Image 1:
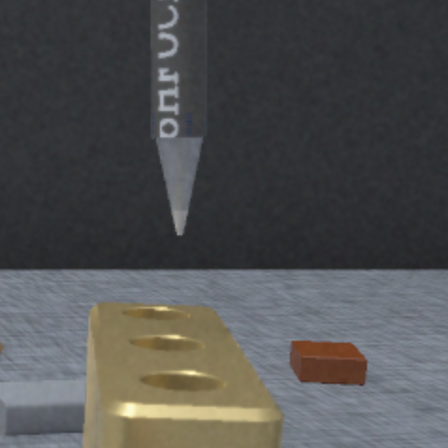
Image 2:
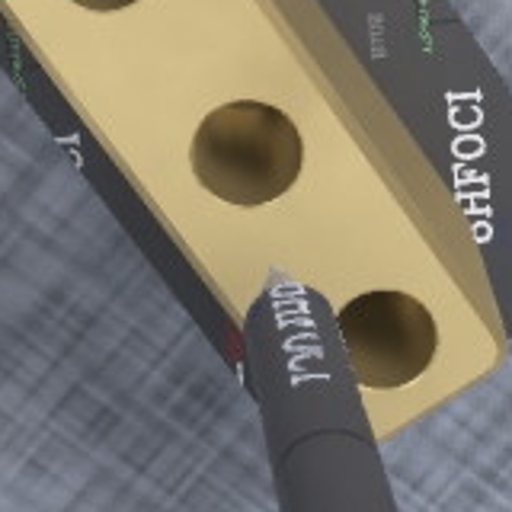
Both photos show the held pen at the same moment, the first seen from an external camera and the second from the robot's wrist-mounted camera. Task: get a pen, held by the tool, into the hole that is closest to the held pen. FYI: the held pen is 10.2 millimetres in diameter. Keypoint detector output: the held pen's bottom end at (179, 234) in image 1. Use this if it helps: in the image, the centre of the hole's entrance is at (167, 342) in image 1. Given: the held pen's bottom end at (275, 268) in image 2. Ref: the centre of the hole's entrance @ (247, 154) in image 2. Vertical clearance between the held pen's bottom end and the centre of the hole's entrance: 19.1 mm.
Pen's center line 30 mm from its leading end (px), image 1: (179, 68)
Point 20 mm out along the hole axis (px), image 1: (174, 234)
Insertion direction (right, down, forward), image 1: [-0.05, 0.95, 0.30]
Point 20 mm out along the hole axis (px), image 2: (246, 205)
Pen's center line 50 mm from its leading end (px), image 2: (324, 460)
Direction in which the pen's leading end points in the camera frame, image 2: [-0.11, -0.29, 0.95]
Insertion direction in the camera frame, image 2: [-0.03, -0.28, 0.96]
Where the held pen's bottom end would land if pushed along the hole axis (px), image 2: (273, 216)
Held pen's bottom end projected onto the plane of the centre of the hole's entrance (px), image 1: (173, 334)
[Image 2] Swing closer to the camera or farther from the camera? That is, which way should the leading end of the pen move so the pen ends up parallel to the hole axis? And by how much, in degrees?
0°
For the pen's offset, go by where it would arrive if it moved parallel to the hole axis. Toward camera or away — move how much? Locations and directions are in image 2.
8.2 mm toward the camera.
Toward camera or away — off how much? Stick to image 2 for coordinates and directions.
8.2 mm away from the camera.
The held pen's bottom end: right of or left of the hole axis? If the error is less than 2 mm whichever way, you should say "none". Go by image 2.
Right
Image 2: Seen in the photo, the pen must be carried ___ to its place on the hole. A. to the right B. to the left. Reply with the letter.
B
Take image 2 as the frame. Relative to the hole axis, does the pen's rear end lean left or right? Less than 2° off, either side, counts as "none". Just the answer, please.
Right
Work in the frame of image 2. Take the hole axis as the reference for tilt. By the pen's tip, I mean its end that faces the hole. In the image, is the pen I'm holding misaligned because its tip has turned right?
No
